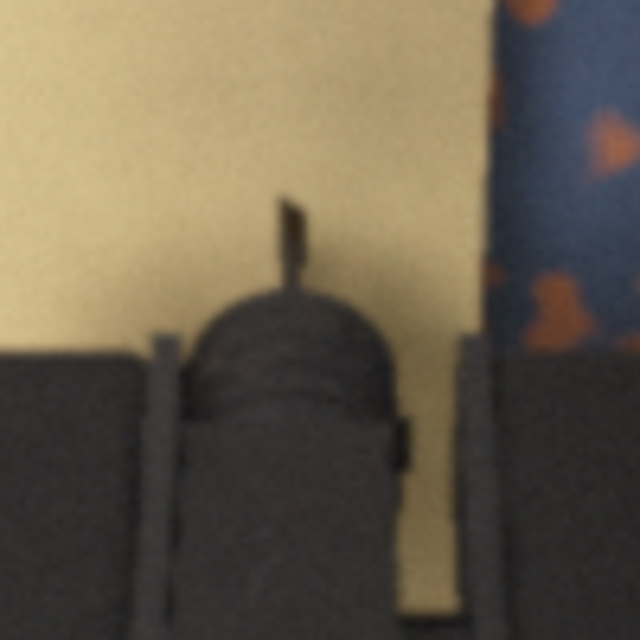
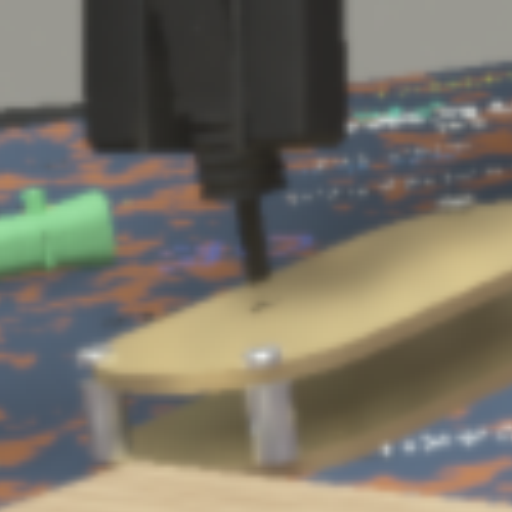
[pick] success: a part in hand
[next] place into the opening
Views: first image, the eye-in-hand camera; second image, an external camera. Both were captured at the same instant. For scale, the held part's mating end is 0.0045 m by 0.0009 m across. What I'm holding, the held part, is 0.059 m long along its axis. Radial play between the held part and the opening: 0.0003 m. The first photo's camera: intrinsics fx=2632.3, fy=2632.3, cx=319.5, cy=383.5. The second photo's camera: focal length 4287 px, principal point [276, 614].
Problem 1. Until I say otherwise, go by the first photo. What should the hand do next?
It's lined up and straight, so push it straight in.
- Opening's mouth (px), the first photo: [293, 238]
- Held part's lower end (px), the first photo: [292, 266]
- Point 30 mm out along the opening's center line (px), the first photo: [287, 582]
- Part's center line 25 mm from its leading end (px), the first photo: [288, 554]
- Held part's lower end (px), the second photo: [257, 282]
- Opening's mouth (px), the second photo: [261, 306]
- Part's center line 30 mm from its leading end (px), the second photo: [220, 34]
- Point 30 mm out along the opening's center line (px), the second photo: [224, 58]
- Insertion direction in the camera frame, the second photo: [0.14, 0.95, 0.27]
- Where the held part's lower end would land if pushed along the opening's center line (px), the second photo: [261, 306]
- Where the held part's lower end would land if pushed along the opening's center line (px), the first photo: [293, 238]
